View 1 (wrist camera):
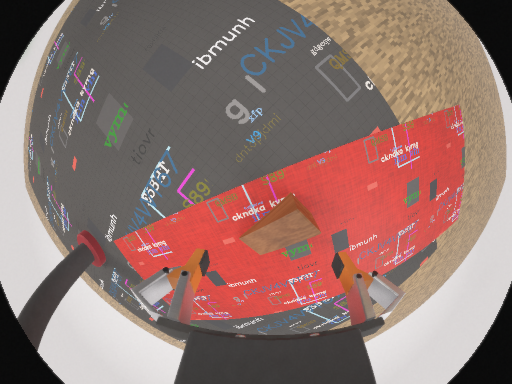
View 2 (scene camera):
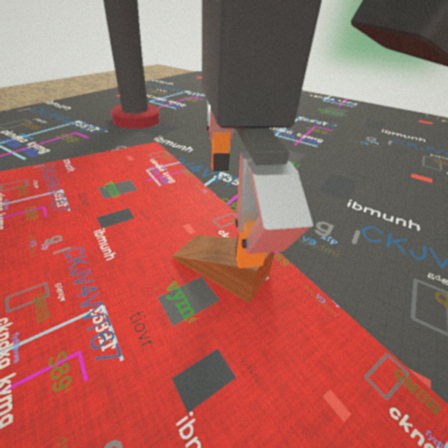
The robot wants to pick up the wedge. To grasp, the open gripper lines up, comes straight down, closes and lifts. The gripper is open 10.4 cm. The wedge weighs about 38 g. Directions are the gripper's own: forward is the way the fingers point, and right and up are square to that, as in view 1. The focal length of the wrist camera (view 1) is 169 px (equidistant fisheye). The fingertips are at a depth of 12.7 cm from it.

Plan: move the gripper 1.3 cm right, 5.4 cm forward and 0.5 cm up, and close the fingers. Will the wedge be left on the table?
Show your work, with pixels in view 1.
Open fingertips: [234, 220] and [328, 222]
Their height above the table: 1.0 cm
Way in: clear.
The fingers overlap it by 2.9 cm from their tips.
Width at the pads: 6.0 cm
Once gripped, the pads press on it about 10° from head-on.
Weight: about 38 g
Center of mass: [283, 226], 0.8 cm horizontally from the middle of where it's gripped
The pads can hold that.
Answer: No

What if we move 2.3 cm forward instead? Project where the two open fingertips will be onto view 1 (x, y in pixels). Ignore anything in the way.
[215, 240] and [325, 243]

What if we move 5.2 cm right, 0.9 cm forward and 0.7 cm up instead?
[272, 247] and [377, 242]

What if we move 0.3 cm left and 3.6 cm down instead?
[211, 282] and [319, 285]

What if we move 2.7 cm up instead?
[204, 228] and [341, 232]

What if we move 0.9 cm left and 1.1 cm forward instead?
[203, 247] and [320, 251]

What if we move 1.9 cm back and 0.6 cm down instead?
[204, 277] and [337, 279]
